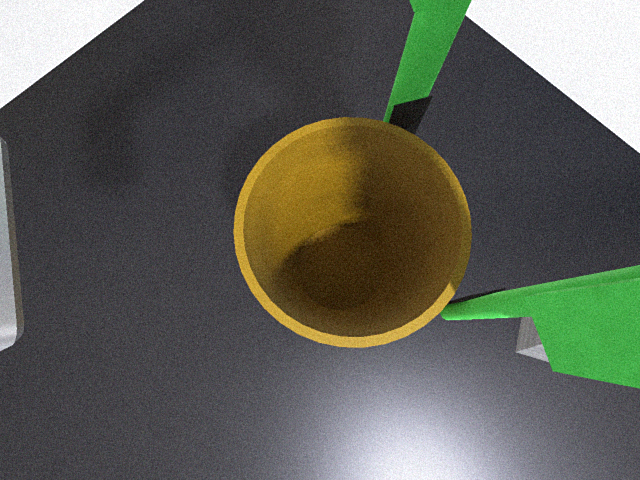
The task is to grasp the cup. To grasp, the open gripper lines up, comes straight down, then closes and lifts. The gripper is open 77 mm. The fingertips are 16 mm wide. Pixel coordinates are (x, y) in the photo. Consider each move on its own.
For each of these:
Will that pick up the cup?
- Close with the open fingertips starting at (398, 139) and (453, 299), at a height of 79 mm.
No
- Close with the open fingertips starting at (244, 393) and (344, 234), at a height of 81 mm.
Yes
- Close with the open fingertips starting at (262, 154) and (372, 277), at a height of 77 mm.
Yes
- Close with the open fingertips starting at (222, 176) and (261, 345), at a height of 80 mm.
No
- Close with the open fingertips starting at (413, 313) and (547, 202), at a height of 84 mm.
No
